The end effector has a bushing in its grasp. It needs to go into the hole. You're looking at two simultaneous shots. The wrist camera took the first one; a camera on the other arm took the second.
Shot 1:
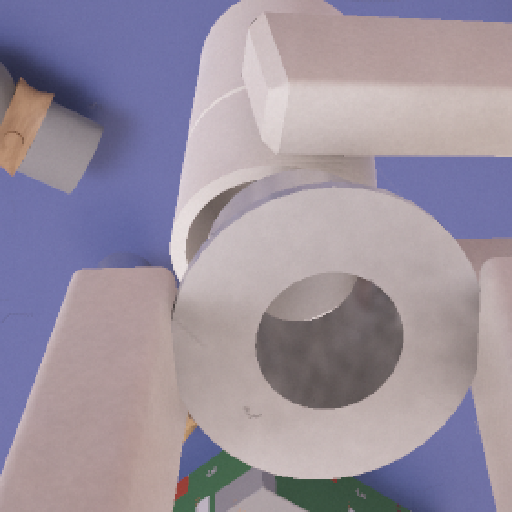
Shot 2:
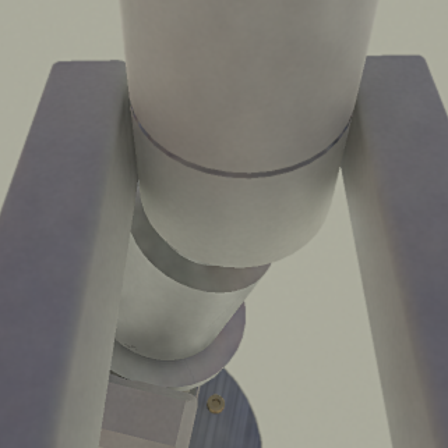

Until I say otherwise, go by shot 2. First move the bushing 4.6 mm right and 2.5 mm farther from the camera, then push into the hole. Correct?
Not yet. Tilt the bushing's tail end 20° right and 5° farther from the camera, pivoting on its leading end. Then make that move, and guide it straight in.
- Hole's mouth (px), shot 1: (276, 255)
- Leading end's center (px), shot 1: (300, 264)
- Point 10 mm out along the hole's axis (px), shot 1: (275, 305)
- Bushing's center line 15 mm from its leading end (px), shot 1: (317, 309)
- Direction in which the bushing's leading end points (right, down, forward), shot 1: [-0.12, -0.40, 0.91]
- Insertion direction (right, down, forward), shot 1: [0.01, -0.68, 0.73]
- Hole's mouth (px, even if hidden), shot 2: (236, 182)
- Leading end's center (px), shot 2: (203, 222)
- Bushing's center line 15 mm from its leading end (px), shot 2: (171, 274)
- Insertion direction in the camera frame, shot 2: [0.03, -0.65, -0.76]
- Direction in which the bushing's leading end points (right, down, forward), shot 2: [0.37, -0.66, -0.65]
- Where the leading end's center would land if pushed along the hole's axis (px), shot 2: (203, 195)
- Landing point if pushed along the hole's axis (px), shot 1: (300, 229)
